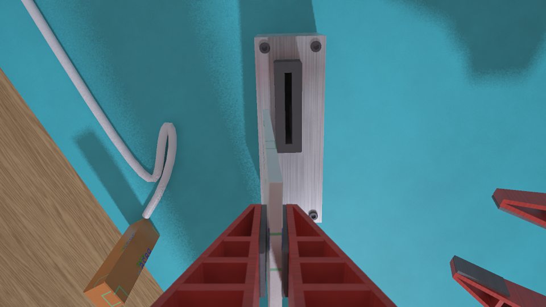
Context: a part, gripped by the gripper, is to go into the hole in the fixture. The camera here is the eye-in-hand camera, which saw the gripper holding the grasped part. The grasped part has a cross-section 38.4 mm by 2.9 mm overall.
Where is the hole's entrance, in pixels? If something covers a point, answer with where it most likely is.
(288, 109)
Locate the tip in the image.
(265, 149)
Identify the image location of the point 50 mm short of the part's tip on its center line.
(269, 187)
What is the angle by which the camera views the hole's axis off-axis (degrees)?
14°
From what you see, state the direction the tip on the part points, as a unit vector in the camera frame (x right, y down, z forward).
[-0.04, -0.28, 0.96]
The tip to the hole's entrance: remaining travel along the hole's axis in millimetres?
Can't tell exactly when looking along the axis: about 22 to 43 mm. A side view would help.
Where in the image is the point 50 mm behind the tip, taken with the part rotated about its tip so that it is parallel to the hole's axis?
(262, 198)
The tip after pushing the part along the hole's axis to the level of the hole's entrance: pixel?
(266, 131)
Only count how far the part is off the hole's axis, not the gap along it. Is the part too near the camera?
No
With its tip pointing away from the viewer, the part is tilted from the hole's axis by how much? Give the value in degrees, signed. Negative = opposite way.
5
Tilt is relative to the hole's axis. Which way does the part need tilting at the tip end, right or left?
Right
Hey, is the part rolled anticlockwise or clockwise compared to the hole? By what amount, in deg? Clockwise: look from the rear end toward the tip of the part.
Clockwise, 1°
